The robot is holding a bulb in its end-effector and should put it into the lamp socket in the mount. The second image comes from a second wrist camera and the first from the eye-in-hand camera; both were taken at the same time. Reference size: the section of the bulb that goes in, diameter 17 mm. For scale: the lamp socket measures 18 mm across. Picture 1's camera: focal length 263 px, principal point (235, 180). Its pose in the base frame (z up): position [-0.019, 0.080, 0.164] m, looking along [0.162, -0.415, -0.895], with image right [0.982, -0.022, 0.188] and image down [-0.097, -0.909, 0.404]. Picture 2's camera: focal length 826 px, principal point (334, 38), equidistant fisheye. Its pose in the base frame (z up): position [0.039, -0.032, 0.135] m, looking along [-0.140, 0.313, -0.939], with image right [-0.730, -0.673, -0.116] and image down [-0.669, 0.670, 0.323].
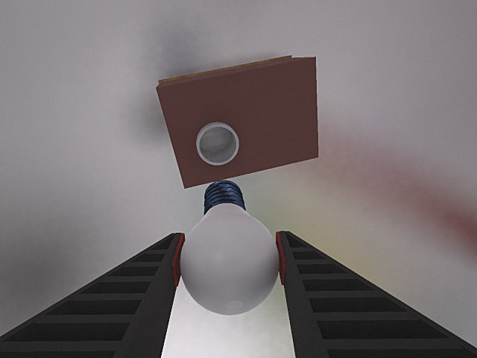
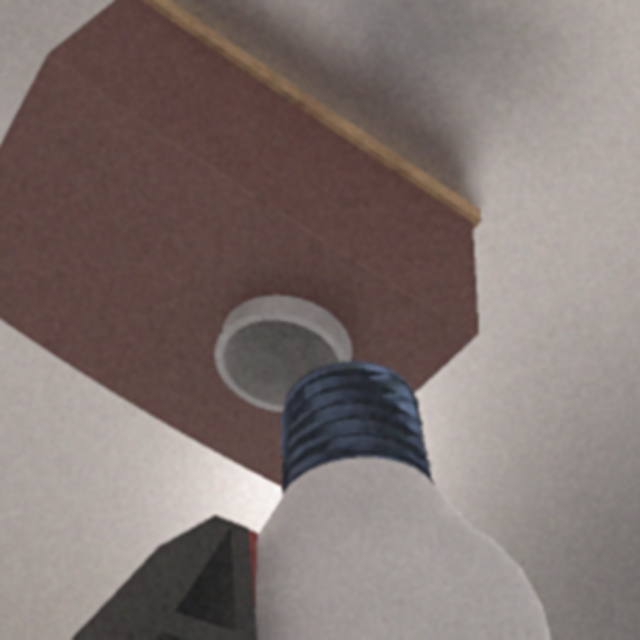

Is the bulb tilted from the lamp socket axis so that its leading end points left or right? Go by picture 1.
Right
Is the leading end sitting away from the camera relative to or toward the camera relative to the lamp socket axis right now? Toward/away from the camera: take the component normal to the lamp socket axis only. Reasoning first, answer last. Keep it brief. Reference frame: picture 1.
Picture 1: leading end at (223, 195), lamp socket at (218, 145)
Picture 2: leading end at (349, 408), lamp socket at (281, 365)
Let g be the gap along the axis, d the offset away from picture 1's camera, and s the offset to the right in picture 1
s ≈ -5.9 mm
In picture 1 it looks 20.8 mm out along the axis: 0.31 g + 0.95 d + 0.07 s = 20.8
In picture 2 it looks 3.2 mm out along the axis: 0.68 g - 0.71 d - 0.17 s = 3.2
Solving: g = 19.8 mm, d = 15.9 mm
Final answer: Away
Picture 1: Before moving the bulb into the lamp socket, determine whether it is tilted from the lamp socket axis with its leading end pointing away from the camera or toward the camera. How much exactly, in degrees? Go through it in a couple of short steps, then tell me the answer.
If it were straight, the bulb would be seen about 28° from end-on
It's seen about 35° from end-on
Its rear end leans 35 - 28 = 7° away from the camera, so its leading end points toward the camera
Final answer: 7° toward
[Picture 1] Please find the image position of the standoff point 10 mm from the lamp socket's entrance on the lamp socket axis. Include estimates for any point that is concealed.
(221, 151)
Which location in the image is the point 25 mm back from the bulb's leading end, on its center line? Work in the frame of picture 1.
(227, 235)
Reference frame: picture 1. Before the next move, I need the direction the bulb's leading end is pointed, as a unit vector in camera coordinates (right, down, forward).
[-0.10, -0.53, 0.84]
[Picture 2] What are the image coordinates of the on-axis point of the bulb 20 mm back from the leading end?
(361, 531)
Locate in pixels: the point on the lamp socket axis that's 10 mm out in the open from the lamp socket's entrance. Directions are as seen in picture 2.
(269, 410)
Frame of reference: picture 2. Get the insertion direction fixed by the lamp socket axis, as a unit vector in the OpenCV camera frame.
[0.12, -0.32, 0.94]
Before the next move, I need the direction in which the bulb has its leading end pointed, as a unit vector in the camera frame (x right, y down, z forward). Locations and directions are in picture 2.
[-0.04, -0.29, 0.96]
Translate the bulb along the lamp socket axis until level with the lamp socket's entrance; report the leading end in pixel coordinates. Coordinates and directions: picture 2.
(363, 312)
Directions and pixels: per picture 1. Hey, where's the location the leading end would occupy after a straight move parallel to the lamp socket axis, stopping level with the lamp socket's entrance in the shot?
(217, 177)
